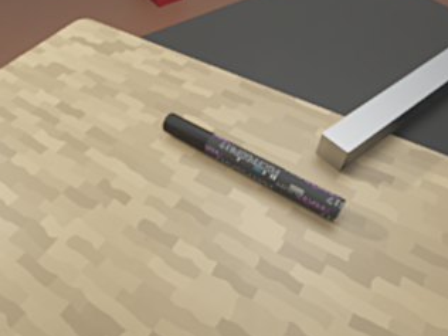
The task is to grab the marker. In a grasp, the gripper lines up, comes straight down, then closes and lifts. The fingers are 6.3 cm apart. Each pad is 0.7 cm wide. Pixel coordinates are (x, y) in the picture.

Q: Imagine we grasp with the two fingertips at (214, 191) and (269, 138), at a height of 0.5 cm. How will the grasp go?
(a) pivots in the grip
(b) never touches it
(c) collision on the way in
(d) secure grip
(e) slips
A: d
